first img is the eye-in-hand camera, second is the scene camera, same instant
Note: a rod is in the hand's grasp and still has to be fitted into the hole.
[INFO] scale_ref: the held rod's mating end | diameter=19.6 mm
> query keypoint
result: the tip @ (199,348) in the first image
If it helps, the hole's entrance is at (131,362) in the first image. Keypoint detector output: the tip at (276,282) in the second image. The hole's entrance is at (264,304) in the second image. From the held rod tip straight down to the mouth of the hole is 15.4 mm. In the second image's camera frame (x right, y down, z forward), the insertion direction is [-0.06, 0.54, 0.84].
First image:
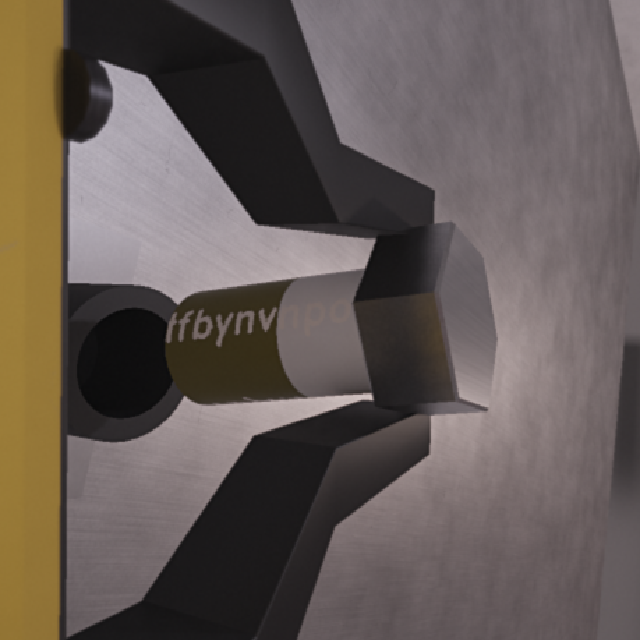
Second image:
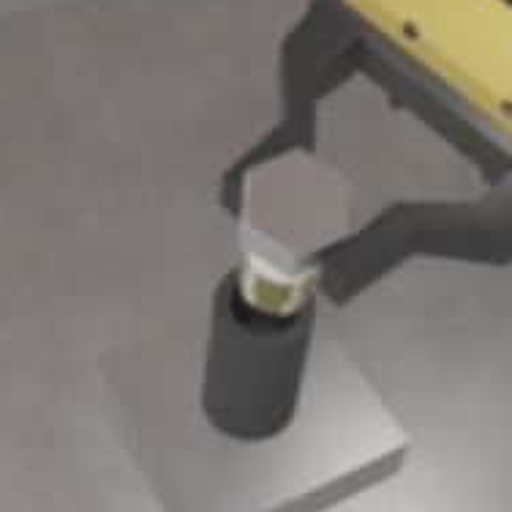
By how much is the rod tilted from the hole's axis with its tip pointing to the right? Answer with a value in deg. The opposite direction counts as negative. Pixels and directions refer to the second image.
-2
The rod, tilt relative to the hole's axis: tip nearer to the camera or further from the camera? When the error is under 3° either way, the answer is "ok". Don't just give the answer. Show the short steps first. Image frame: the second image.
If it were straight, the rod would be seen about 35° from end-on
It's seen about 24° from end-on
Its tail end leans 35 - 24 = 11° nearer to the camera, so its tip points further from the camera
So: further
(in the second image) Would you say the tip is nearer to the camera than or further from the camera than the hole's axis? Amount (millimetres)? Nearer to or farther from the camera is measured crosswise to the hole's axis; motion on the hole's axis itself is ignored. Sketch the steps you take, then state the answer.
The second image: tip at (276,282), hole at (264,304)
The first image: tip at (199,348), hole at (131,362)
Let g be the gap along the axis, d the offset away from the second image's camera, and s the offset to the right in the second image
s ≈ 2.0 mm
In the second image it looks 6.1 mm out along the axis: 0.56 g + 0.83 d = 6.1
In the first image it looks 9.8 mm out along the axis: 0.61 g - 0.52 d - 0.6 s = 9.8
Solving: g = 15.4 mm, d = -3.1 mm
So: nearer, 3.1 mm
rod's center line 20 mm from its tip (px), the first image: (301,337)
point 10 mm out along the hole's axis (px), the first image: (171,366)
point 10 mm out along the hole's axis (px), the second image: (268,283)
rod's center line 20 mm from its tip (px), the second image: (284,251)
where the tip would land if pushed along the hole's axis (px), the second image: (270,314)
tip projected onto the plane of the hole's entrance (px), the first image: (137,343)
